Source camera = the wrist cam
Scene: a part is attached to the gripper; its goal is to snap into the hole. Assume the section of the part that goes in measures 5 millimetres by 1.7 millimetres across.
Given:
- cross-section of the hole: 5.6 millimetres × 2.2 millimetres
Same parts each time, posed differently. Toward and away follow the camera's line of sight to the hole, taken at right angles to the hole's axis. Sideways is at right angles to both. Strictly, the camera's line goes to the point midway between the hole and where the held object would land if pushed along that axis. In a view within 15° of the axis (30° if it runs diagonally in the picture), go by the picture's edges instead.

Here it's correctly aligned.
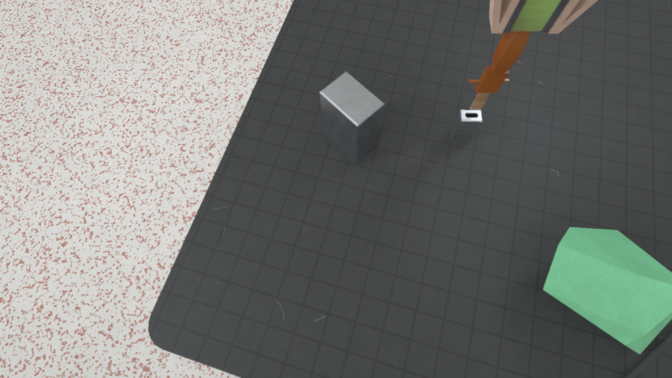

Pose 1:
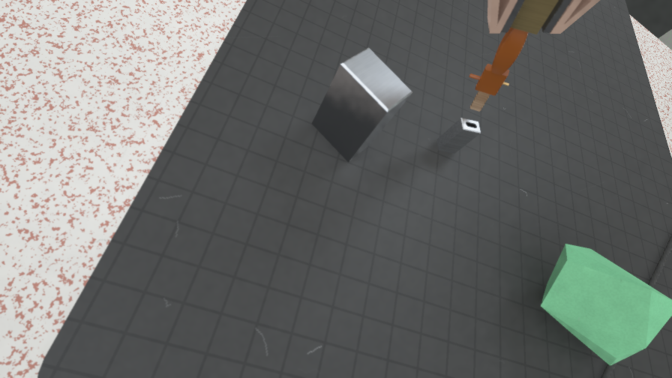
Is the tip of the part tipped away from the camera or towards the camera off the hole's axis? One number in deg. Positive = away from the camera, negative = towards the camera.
18

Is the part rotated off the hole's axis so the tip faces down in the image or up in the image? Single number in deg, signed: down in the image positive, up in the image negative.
12
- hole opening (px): [471, 125]
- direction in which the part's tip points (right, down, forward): [0.04, 0.36, 0.93]

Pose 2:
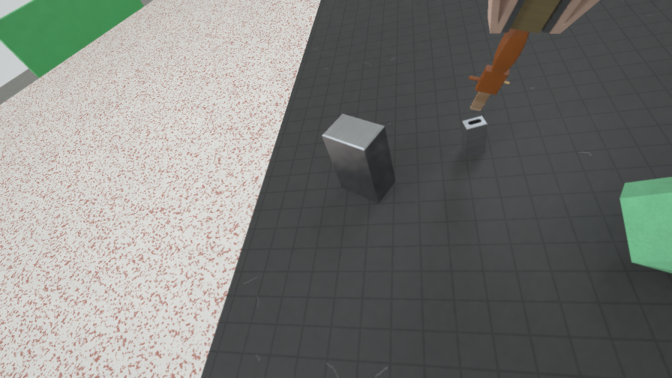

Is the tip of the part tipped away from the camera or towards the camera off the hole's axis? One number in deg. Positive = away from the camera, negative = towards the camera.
15

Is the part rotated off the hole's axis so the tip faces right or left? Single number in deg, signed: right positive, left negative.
-16
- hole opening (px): [474, 121]
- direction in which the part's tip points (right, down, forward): [0.04, 0.36, 0.93]
